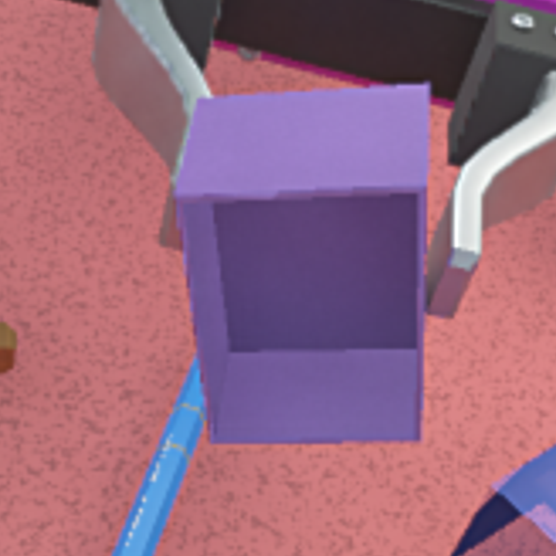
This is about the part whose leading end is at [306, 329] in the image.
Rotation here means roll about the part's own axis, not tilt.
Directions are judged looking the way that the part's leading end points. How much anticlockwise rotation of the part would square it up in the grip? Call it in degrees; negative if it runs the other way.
18

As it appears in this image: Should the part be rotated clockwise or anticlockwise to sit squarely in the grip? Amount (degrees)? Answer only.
clockwise, 18 deg

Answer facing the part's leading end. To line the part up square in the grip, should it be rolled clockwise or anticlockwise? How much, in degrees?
clockwise, 18 deg

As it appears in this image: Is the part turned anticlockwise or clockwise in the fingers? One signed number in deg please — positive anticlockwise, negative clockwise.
18
